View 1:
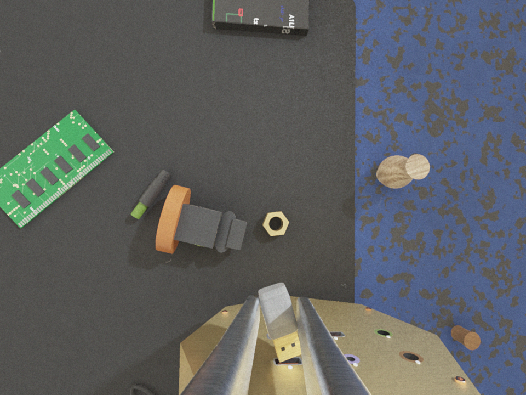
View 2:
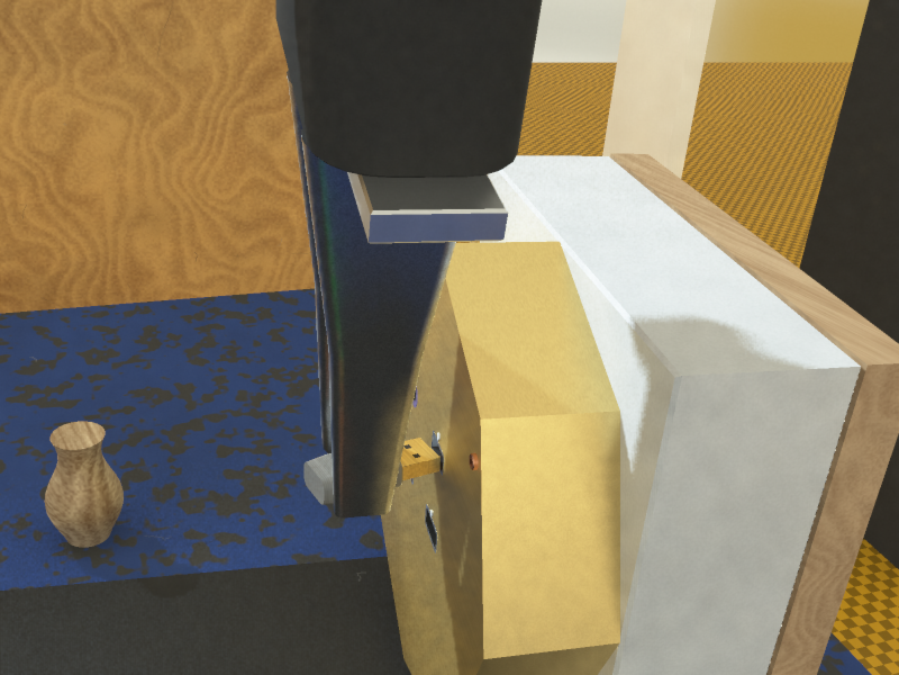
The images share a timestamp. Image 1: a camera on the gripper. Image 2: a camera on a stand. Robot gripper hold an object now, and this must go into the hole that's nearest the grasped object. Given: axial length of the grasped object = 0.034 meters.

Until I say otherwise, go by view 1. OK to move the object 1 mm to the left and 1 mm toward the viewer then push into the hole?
Not yet. Tilt the object's back end 16 degrees to the right and 3 degrees away from the viewer, pivoting on its leading end. Twist it 4 degrees clockwise, as seen from its back end. Then make that move, and guide it straight in.

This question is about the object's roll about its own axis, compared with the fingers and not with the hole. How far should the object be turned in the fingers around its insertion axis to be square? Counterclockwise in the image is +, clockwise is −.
-13°

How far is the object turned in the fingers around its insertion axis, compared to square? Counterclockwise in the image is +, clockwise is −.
13°
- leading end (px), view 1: (290, 355)
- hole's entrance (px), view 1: (287, 361)
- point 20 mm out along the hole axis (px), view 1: (288, 318)
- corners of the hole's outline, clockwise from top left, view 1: (274, 358), (299, 357), (301, 363), (275, 364)
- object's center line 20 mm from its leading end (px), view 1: (279, 316)
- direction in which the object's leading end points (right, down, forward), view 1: [0.27, 0.96, -0.01]
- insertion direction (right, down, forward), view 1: [-0.01, 1.00, -0.04]
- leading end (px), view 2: (430, 453)
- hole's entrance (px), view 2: (437, 452)
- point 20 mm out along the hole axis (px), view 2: (365, 457)
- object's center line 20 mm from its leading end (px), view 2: (363, 470)
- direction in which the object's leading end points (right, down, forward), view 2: [0.86, -0.16, 0.48]
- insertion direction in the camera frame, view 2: [0.97, -0.04, 0.24]
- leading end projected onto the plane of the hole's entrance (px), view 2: (436, 453)
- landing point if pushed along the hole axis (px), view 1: (290, 359)

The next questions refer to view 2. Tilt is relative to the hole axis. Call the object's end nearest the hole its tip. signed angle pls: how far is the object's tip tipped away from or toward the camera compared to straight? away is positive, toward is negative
+14°
